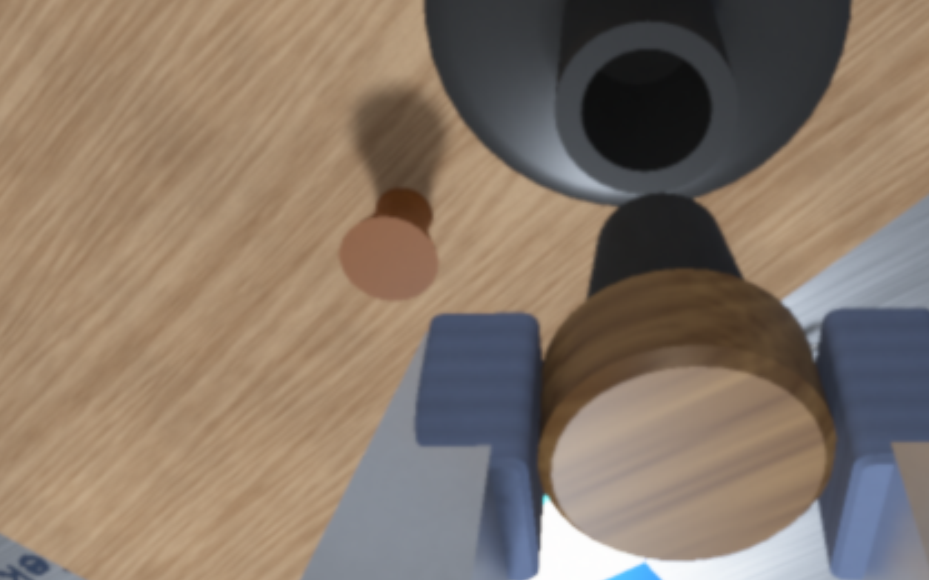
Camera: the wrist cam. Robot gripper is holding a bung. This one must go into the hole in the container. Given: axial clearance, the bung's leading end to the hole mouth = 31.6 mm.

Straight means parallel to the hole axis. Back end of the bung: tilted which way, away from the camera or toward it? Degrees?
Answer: Away from the camera, 2°
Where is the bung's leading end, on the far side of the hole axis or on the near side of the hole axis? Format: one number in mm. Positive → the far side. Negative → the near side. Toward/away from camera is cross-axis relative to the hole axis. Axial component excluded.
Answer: 0
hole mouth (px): [646, 112]
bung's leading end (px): [659, 248]
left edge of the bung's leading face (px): [596, 254]
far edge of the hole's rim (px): [651, 171]
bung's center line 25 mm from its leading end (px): [682, 429]
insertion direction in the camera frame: [0.00, -0.57, 0.82]
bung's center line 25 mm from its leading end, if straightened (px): [676, 420]
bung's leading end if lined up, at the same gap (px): [659, 248]
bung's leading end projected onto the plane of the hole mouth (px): [646, 112]
